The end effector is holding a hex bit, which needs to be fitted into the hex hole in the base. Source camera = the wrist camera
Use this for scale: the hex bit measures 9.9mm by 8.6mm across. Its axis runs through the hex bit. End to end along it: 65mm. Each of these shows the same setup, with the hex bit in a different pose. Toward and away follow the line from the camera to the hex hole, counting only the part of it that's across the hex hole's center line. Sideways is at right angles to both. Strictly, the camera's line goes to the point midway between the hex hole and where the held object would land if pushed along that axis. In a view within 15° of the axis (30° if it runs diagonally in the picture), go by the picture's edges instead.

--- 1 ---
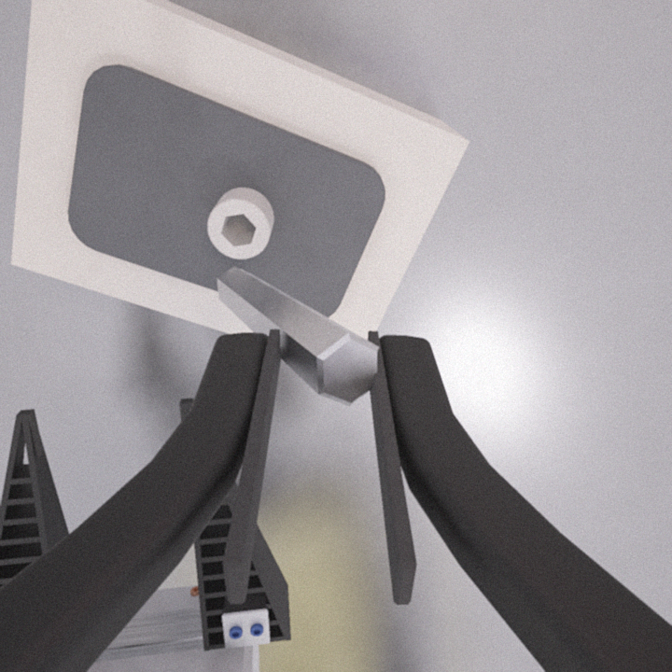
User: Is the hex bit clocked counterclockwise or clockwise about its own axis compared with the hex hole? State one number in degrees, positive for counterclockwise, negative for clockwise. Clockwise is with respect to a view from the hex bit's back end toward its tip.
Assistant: 20
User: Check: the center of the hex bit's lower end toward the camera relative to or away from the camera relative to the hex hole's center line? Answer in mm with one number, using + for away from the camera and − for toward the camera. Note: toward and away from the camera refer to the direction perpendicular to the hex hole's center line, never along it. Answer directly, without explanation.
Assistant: 2.2
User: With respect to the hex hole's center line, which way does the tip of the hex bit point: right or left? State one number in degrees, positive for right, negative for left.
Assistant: -14
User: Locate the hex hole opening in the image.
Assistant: (238, 230)
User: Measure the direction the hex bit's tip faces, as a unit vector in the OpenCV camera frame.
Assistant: [-0.40, -0.25, 0.88]

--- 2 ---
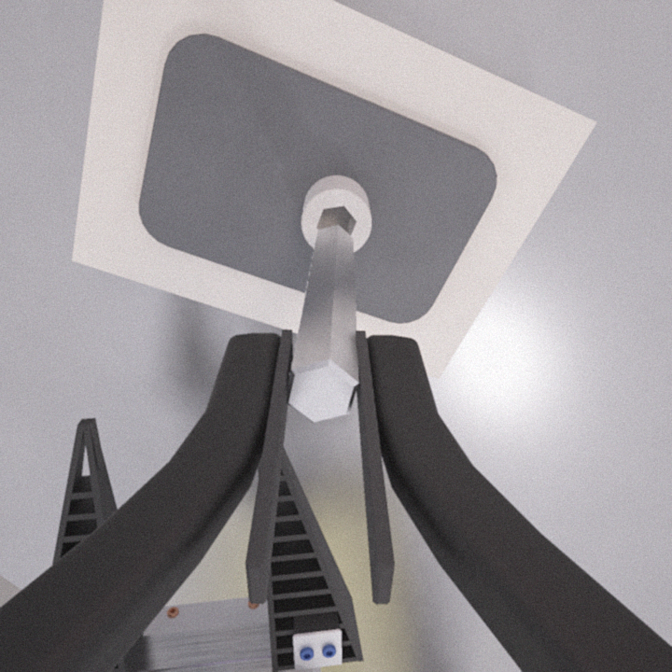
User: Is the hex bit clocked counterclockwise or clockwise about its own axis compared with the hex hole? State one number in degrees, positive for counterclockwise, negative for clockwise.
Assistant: 8
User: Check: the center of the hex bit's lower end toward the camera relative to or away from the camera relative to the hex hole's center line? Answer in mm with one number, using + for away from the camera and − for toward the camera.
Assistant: 1.9
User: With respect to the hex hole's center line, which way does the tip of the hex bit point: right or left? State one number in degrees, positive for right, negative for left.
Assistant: 1
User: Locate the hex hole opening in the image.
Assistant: (336, 224)
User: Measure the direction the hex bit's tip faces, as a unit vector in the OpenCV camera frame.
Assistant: [0.02, -0.45, 0.89]

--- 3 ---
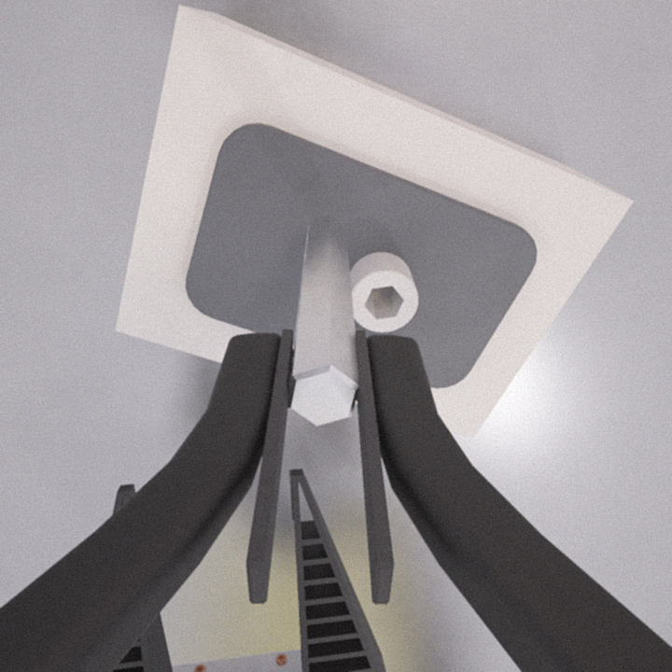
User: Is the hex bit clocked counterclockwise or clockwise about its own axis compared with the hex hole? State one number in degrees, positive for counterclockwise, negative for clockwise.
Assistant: 9
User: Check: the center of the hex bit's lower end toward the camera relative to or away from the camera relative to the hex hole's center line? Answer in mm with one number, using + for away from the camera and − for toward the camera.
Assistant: -20.1
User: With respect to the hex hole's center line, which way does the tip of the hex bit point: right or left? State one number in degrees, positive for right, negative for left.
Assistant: 0
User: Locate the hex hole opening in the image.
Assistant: (384, 303)
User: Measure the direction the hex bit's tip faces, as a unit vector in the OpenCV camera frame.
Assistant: [-0.01, -0.49, 0.87]

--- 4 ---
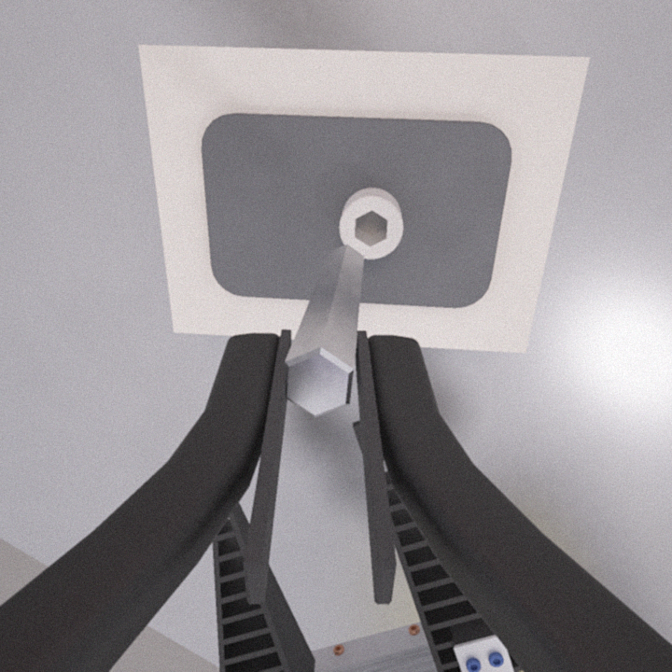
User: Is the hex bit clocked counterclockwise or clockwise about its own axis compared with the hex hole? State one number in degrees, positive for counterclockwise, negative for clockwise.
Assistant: -3
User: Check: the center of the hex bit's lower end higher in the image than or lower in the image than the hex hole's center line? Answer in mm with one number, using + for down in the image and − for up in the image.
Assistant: 3.3
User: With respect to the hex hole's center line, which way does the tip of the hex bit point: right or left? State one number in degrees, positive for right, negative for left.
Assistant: 0
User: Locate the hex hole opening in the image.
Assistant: (371, 228)
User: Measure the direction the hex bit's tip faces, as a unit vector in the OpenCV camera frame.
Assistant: [0.07, -0.36, 0.93]

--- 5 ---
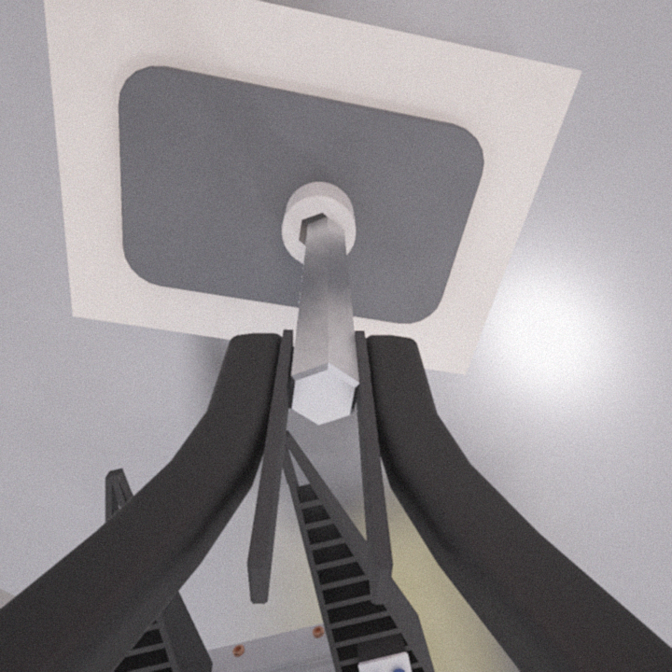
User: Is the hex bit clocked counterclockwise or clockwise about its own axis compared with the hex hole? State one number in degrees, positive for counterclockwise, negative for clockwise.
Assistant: 2
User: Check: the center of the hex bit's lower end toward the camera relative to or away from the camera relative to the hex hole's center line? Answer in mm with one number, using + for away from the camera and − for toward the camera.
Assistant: 0.5
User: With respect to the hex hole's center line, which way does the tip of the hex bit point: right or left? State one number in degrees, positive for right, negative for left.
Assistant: 0
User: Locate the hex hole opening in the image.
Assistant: (318, 233)
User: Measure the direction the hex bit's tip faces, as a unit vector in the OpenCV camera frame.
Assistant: [-0.02, -0.48, 0.88]
